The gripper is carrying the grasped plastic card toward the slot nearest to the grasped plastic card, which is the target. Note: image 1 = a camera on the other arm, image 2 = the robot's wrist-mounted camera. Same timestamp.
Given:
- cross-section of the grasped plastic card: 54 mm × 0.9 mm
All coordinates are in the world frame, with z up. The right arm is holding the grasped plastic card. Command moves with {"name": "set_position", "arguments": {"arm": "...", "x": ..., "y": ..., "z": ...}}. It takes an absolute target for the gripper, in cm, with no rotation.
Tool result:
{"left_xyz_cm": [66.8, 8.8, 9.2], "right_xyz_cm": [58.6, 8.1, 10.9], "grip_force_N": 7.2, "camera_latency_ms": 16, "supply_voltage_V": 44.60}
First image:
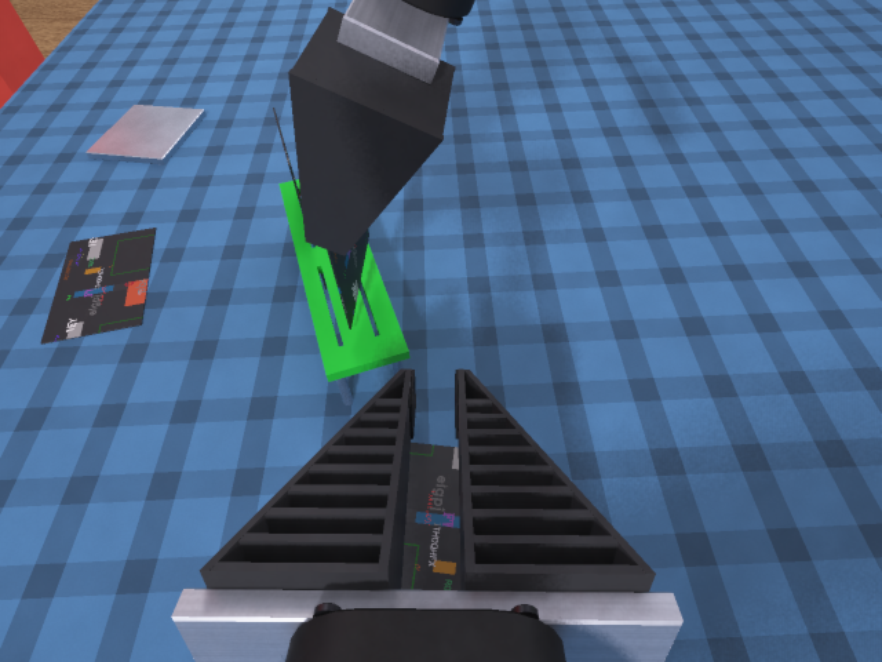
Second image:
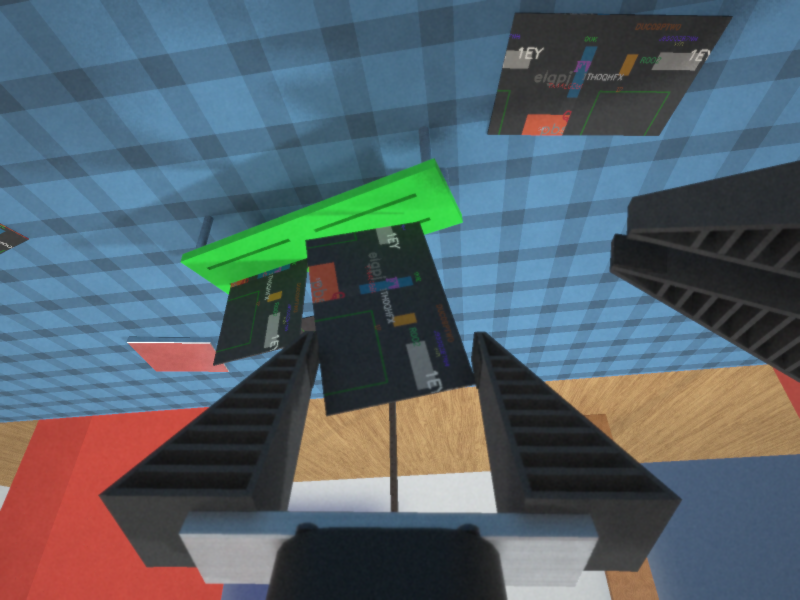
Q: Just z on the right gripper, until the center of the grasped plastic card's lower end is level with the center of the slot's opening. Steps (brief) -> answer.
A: Now at [58.6, 8.1, 10.9]
Move by [0.0, 0.0, -1.1]
x: 58.6 + 0.0 = 58.6
y: 8.1 + 0.0 = 8.1
z: 10.9 - 1.1 = 9.8
So: {"name": "set_position", "arguments": {"arm": "right", "x": 58.6, "y": 8.1, "z": 9.8}}
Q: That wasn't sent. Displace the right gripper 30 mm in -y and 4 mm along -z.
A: {"name": "set_position", "arguments": {"arm": "right", "x": 58.6, "y": 5.1, "z": 10.5}}
